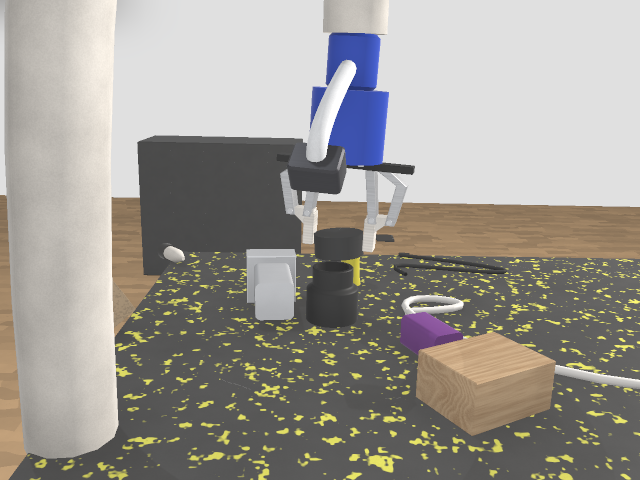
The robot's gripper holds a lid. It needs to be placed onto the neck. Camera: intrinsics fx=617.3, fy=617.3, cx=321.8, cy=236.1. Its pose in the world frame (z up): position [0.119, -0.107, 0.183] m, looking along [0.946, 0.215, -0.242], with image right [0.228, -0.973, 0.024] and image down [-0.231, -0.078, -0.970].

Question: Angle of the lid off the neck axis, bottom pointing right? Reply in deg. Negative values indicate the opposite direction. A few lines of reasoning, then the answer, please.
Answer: Bottom at [339, 254]
10 mm back along its center line: [338, 243]
If it were straight, that would be at [339, 243]
The difference has a component of 0.8 px left
At about 1.15 px/mm, that's 0.8 / 1.15 = 0.7 mm
Its tail end leans asin(0.7 / 10) = 4° that way, so its bottom points right
So: +4
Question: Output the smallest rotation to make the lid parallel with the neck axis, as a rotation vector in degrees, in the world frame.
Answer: [4, 0, 0]
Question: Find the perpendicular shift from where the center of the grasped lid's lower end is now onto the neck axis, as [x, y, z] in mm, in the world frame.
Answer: [2.9, 5.8, 0.0]
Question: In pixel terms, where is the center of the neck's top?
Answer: [333, 266]
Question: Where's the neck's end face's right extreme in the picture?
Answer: [352, 267]
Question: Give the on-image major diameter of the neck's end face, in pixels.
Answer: 39 px
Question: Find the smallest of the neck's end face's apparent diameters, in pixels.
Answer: 11 px
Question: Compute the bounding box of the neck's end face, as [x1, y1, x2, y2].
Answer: [313, 261, 352, 272]
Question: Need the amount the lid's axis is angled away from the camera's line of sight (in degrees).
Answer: 76 degrees
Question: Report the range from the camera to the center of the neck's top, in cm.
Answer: 54.6 cm
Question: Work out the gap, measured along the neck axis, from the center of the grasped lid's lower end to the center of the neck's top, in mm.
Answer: 12.3 mm
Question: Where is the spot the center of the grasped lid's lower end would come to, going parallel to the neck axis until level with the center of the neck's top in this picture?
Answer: [338, 268]
